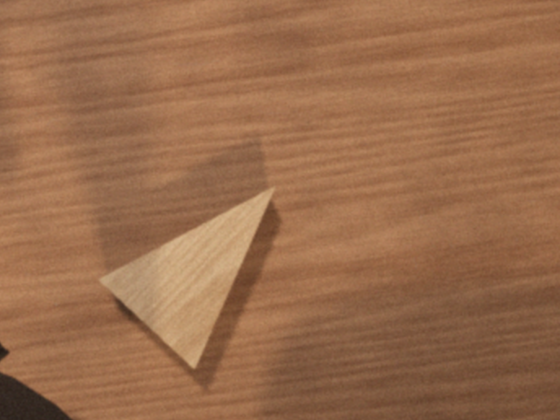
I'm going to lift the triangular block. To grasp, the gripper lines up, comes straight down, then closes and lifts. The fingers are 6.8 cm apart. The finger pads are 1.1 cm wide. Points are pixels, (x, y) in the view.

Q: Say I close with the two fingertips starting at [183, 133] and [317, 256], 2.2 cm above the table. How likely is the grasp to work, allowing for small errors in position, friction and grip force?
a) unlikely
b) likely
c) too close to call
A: a
